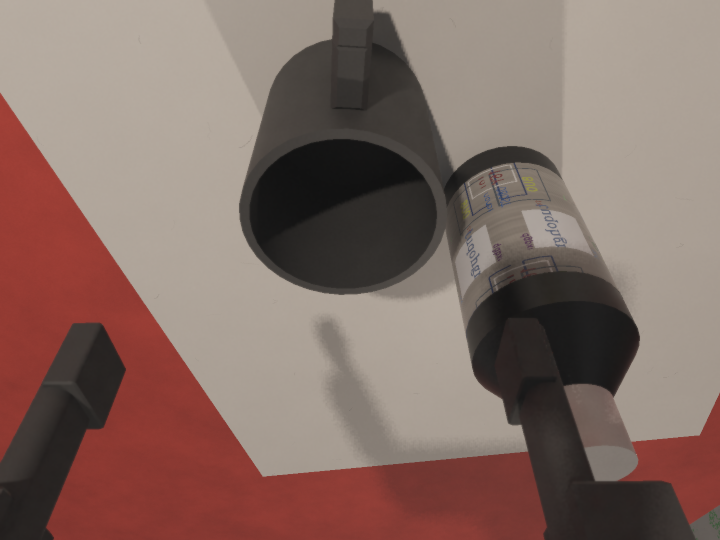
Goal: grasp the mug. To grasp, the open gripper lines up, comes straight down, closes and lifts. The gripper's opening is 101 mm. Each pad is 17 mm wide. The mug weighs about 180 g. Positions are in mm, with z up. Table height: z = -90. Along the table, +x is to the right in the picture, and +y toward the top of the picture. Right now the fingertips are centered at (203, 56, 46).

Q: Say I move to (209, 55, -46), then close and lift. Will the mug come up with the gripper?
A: Yes
